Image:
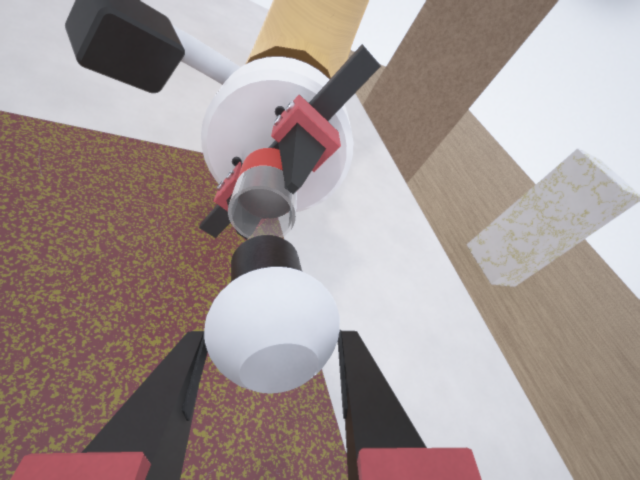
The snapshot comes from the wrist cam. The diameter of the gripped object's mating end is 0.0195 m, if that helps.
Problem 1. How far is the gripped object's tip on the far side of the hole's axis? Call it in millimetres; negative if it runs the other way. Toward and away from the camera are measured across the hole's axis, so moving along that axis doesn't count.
-5.2
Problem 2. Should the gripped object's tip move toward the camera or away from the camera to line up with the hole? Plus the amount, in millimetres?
away, 5.2 mm
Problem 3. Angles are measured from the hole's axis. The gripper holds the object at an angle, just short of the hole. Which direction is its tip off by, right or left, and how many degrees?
Left, 10 degrees
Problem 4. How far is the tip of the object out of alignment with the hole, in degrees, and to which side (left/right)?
10 degrees, left
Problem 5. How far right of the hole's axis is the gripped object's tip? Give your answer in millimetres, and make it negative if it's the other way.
3.5
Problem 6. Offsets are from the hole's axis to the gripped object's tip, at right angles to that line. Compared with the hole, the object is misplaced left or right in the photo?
Right
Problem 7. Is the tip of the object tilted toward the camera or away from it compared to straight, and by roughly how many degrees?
Away from the camera, 5°
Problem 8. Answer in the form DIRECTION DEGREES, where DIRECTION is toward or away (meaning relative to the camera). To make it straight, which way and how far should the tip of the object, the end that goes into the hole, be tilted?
toward 5
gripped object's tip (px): (265, 261)
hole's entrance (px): (262, 215)
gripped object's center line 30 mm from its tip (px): (276, 343)
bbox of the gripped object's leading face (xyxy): [232, 234, 296, 284]
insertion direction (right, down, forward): [-0.02, -0.62, 0.79]
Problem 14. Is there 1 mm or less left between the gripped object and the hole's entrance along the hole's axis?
no
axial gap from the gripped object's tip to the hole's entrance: 30.2 mm
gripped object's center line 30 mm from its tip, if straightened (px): (251, 349)
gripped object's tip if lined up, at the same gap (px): (251, 271)
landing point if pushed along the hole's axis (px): (273, 205)
